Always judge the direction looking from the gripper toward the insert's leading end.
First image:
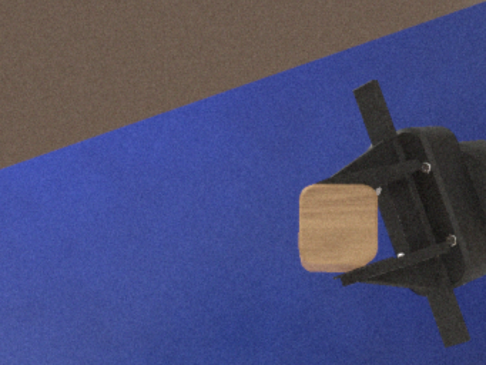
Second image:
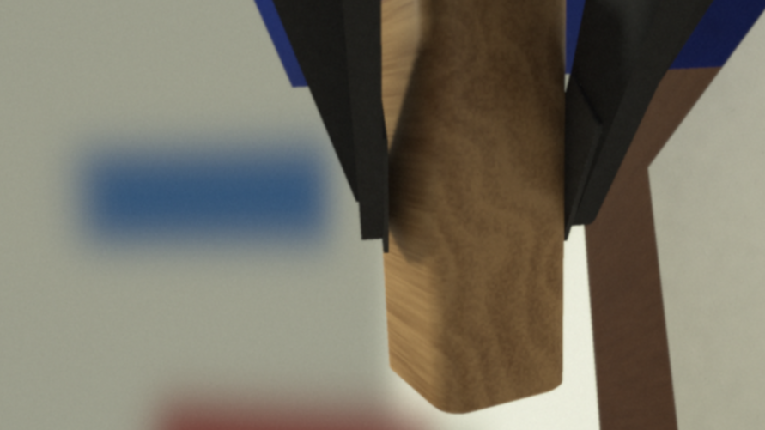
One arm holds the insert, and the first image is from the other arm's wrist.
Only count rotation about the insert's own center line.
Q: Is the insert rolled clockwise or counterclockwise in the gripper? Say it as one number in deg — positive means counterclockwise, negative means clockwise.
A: 20
